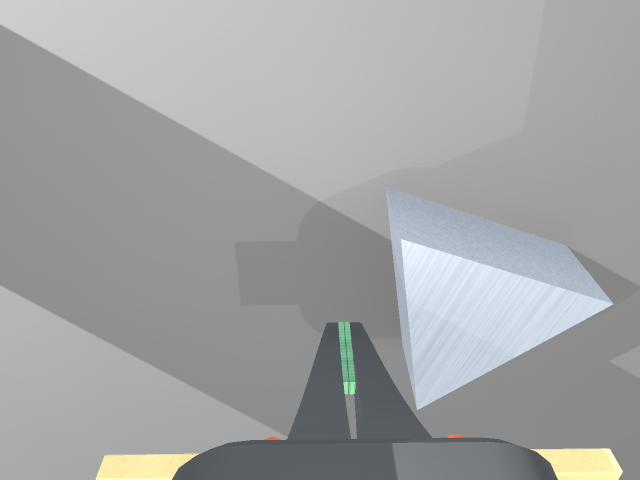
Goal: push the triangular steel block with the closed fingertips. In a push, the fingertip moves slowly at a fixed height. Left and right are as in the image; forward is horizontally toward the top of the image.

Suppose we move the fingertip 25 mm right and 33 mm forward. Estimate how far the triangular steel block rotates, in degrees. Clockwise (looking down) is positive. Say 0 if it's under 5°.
33
